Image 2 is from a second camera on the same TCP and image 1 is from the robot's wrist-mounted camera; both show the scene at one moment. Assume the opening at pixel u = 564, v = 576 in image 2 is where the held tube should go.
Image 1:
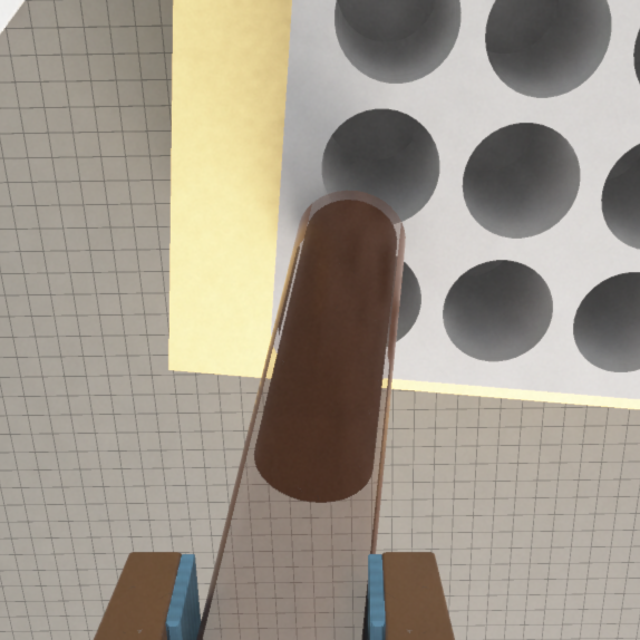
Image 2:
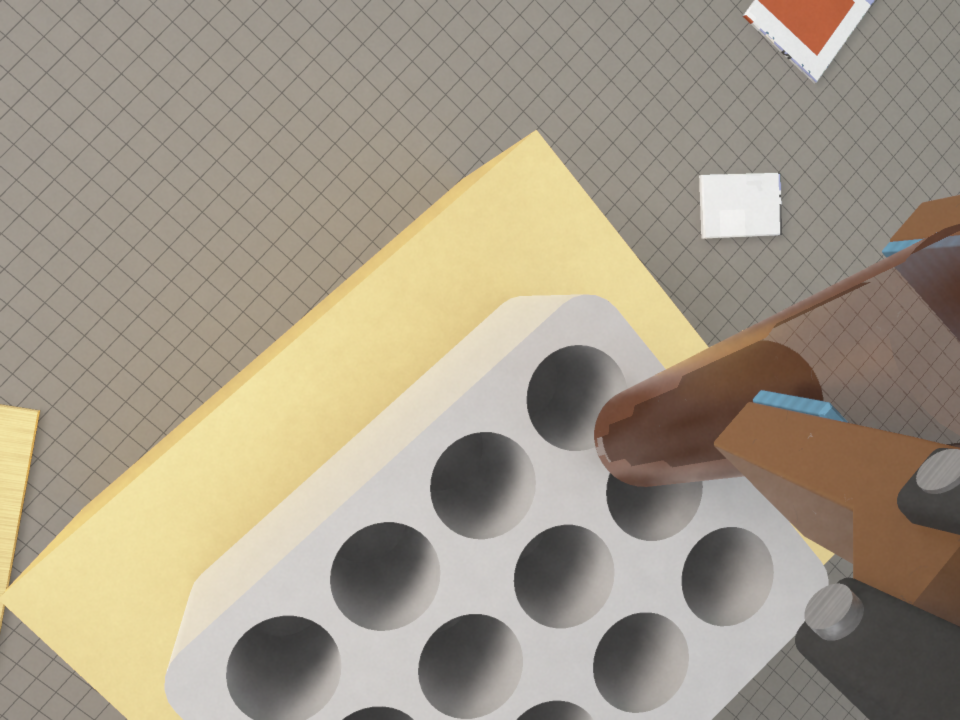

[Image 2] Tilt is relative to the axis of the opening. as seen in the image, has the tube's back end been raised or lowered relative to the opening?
it's been raised.

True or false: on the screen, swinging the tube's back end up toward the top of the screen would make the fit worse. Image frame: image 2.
True

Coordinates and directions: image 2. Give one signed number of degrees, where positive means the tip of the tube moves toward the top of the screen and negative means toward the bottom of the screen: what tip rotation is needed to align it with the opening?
13

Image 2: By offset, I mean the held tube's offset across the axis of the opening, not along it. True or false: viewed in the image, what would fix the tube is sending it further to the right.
False

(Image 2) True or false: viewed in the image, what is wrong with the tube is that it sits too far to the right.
True

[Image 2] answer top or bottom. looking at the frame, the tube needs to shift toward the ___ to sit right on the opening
bottom

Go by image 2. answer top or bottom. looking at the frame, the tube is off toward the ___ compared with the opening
top

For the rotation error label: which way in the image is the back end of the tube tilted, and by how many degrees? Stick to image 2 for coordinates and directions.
Left, 6°

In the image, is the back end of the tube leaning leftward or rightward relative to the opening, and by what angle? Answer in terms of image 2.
Leftward, 6°

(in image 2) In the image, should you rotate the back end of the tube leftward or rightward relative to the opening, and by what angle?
Rightward, 6°
